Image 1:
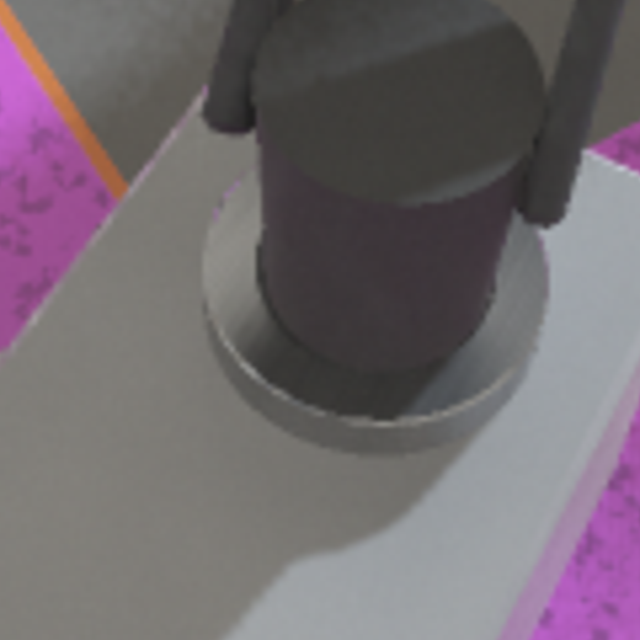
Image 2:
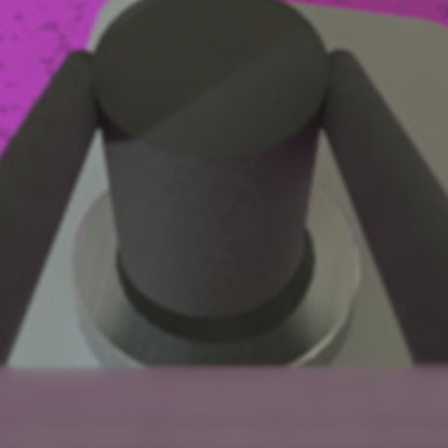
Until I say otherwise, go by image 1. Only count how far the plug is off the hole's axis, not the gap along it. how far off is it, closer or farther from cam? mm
closer, 1.8 mm

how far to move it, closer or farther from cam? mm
farther, 1.8 mm
